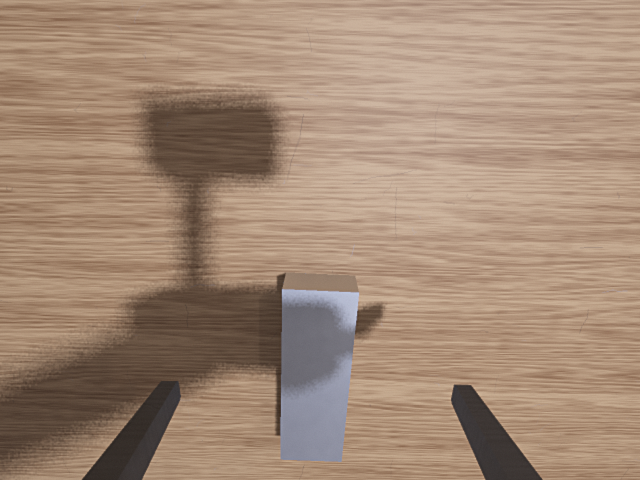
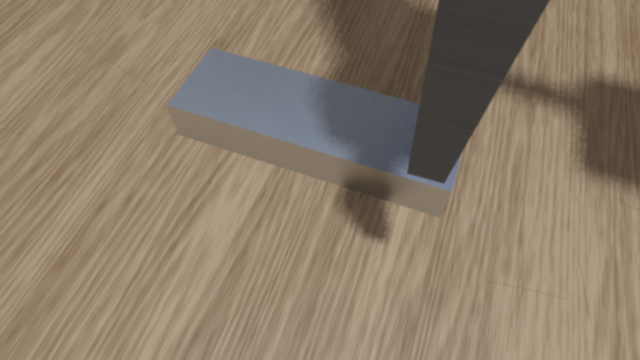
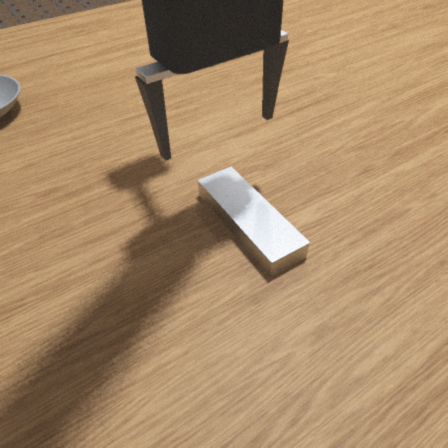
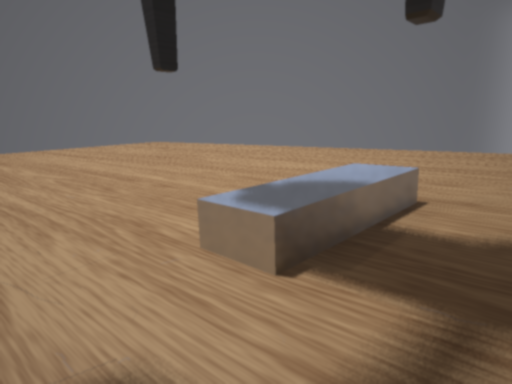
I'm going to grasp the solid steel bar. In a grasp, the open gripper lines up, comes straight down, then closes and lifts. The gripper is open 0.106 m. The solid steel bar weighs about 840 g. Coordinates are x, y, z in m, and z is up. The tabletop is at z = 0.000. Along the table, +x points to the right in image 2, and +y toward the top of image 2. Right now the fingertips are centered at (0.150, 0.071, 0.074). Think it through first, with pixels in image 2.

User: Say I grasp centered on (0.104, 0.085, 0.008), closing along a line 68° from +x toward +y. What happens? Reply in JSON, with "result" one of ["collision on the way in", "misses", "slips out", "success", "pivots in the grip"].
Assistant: Open fingertips: (265, 230) and (354, 61)
Their height above the table: 0.008 m
Way in: clear.
The fingers overlap it by 0.012 m from their tips.
Width at the pads: 0.040 m
Once gripped, the pads press on it head-on.
Weight: about 840 g
Center of mass: (317, 126), 0.001 m horizontally from the middle of where it's gripped
The pads can hold that.
Answer: {"result": "success"}
